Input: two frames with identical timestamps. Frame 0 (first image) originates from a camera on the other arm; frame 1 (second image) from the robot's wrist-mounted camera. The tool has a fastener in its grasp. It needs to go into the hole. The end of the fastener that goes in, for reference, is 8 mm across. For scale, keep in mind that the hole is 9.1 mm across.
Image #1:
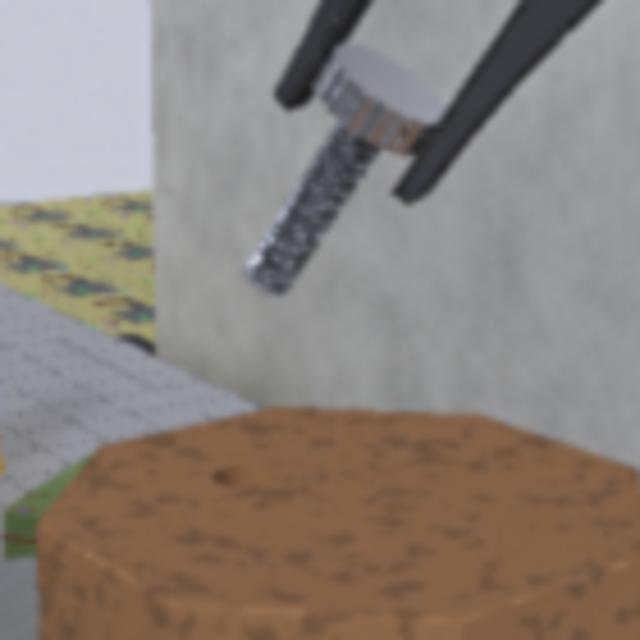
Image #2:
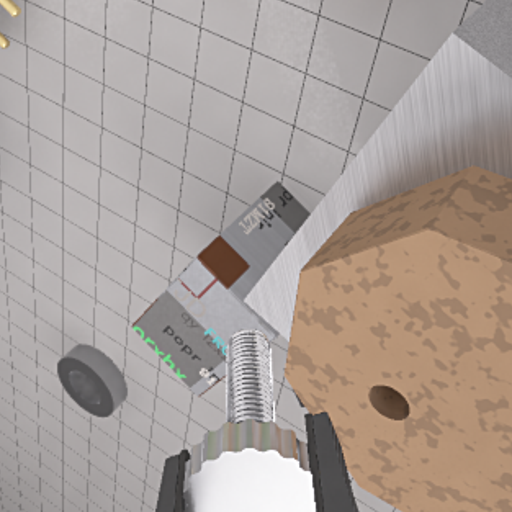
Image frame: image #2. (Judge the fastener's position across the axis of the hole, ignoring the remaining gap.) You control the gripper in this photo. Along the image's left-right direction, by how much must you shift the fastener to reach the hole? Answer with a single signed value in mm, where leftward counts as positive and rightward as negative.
-27.7 mm
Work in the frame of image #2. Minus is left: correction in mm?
27.7 mm
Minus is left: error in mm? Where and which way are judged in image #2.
-27.7 mm
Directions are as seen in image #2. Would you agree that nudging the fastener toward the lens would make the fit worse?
Yes
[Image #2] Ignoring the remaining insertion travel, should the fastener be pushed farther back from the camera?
Yes.
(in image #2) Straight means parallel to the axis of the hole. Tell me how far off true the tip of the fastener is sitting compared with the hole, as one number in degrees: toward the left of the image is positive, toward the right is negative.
25°
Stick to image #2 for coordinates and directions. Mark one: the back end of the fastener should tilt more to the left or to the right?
left
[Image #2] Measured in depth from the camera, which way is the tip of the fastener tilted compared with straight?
Away from the camera
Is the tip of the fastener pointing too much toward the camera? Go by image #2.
No
